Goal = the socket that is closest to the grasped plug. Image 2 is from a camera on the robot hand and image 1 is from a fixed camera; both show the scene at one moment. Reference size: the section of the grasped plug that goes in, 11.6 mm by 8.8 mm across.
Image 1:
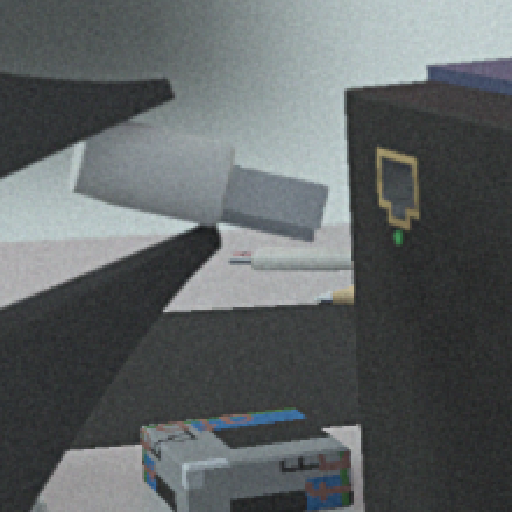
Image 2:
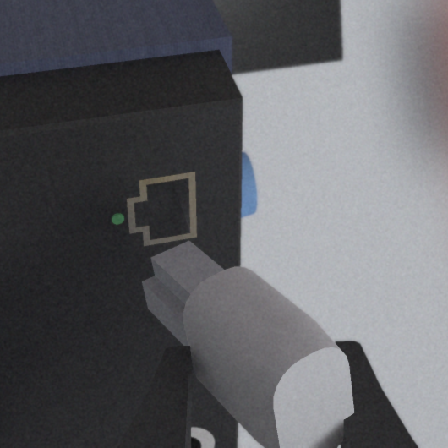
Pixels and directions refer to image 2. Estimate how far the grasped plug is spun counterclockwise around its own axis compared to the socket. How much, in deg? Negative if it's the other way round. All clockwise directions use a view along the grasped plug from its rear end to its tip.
4
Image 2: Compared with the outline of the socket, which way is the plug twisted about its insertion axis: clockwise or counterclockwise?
It's twisted counterclockwise.
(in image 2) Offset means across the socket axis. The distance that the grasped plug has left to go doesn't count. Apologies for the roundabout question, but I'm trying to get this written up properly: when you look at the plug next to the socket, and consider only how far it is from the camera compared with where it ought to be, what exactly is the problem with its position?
It's too far from the camera
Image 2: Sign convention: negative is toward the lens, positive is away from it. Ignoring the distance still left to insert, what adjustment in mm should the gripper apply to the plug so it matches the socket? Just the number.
-1.8
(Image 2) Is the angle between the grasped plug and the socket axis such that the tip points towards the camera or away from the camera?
away
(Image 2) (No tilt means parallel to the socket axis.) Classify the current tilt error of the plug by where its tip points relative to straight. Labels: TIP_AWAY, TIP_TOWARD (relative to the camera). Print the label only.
TIP_AWAY
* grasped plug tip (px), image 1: [318, 206]
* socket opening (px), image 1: [397, 182]
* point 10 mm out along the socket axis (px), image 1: [337, 189]
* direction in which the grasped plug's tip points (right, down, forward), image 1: [0.97, 0.22, 0.11]
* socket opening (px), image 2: [168, 209]
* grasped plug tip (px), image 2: [176, 279]
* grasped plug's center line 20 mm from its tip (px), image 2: [243, 342]
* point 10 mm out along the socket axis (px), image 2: [181, 249]
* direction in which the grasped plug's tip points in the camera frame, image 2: [-0.54, -0.31, 0.78]
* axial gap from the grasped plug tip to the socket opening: 14.1 mm
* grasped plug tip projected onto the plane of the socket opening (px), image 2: [158, 221]
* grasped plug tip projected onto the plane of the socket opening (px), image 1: [404, 196]
